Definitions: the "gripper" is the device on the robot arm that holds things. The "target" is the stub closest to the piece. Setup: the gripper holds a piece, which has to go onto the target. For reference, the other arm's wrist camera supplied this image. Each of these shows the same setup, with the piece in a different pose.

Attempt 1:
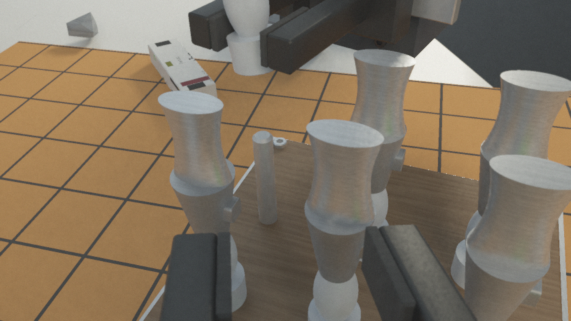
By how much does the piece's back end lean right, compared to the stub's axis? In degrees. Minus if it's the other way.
-7

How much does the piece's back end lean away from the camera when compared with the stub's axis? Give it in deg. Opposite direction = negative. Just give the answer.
6

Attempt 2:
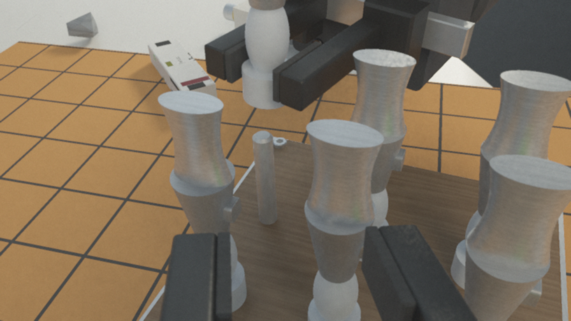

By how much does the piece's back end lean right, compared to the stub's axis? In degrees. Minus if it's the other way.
2

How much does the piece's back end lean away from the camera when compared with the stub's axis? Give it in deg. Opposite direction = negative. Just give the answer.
-2

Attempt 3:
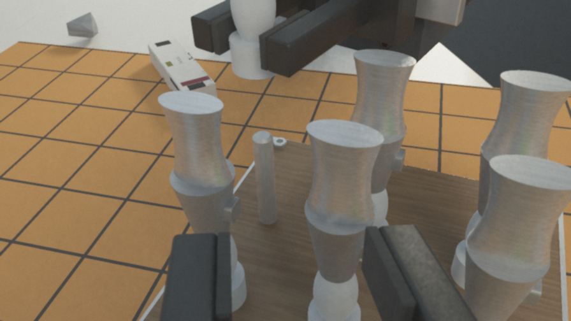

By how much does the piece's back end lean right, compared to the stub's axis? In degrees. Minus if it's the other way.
0

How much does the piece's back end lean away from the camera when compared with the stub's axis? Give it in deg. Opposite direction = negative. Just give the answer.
0

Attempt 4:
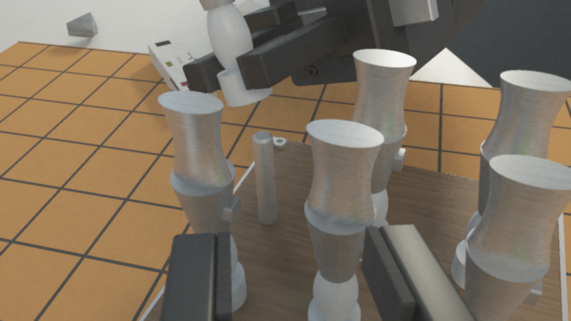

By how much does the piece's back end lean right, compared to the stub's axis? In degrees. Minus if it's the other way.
-13

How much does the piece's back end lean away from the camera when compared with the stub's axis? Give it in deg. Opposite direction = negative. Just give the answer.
17

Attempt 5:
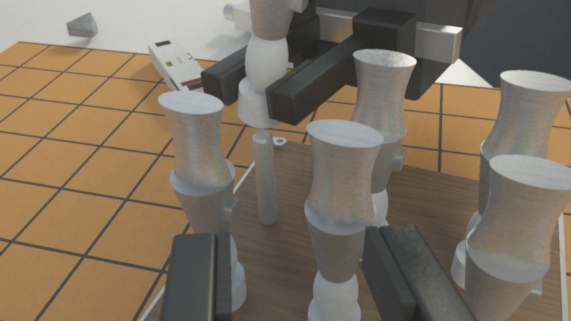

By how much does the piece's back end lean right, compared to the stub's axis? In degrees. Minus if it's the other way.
8

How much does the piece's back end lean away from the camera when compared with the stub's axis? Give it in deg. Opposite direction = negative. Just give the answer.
-6

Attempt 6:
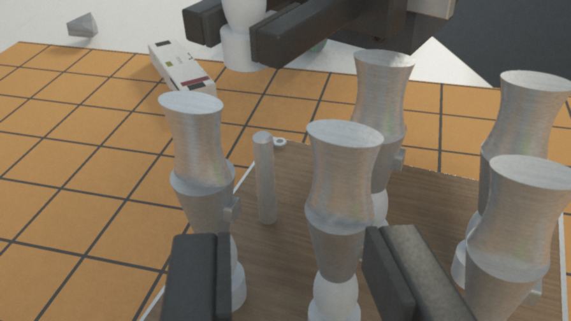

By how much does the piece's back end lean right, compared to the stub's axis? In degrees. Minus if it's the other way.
0

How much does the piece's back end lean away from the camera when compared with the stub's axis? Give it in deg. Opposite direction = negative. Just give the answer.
0

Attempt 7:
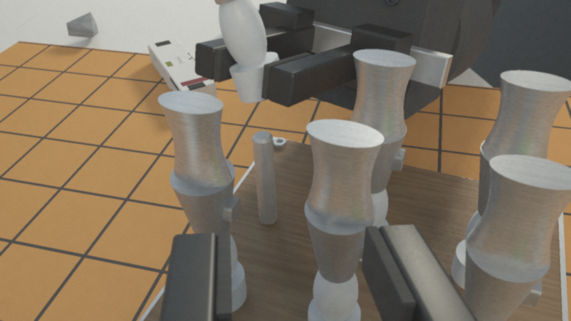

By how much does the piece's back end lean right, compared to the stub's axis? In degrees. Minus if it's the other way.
-14

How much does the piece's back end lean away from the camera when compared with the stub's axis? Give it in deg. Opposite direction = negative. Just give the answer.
10

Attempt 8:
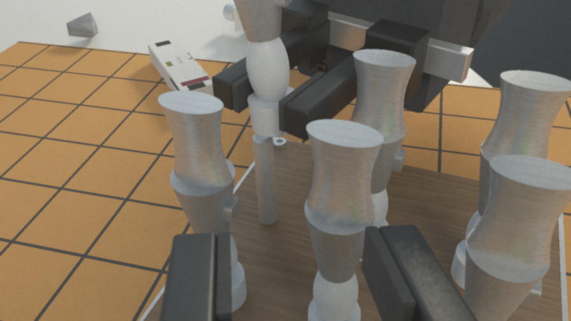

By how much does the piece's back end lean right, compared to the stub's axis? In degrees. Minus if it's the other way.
-5

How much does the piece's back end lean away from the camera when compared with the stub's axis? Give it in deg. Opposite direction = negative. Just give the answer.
4
